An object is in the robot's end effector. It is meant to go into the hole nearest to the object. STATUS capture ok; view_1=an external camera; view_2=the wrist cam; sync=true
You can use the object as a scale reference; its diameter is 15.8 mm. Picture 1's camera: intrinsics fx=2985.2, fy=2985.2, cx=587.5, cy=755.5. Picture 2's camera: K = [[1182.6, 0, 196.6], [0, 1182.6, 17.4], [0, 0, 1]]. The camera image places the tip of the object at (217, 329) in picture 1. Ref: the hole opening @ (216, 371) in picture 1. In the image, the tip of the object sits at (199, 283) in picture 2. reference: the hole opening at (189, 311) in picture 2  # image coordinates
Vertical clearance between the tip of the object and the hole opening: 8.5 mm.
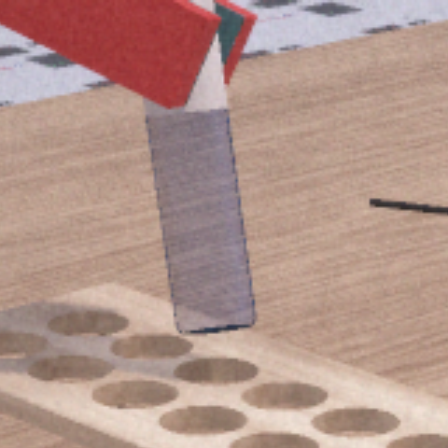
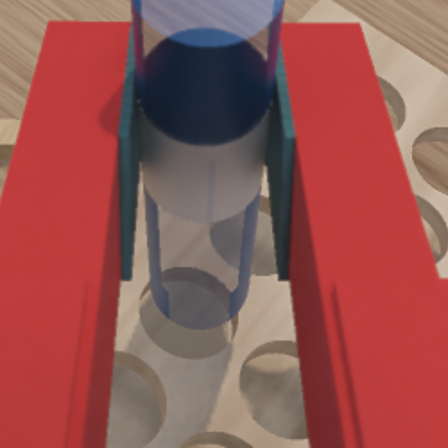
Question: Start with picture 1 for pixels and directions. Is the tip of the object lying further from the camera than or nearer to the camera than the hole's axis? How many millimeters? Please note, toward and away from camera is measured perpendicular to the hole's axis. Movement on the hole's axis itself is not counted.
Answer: Nearer, 0.1 mm
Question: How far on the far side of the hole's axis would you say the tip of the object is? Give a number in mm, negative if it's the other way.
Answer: -0.1
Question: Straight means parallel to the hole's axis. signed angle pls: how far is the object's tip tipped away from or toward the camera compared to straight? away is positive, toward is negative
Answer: -13°
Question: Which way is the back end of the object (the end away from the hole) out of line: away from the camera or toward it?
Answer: Away from the camera
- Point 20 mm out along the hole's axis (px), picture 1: (213, 272)
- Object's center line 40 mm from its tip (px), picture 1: (187, 121)
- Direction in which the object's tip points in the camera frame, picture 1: [0.11, 0.97, 0.24]
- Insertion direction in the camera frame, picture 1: [-0.02, 0.90, 0.44]
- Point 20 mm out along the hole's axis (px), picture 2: (215, 247)
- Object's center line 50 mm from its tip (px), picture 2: (203, 136)
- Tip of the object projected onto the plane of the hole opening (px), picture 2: (189, 309)
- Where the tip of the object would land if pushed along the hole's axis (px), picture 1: (218, 371)
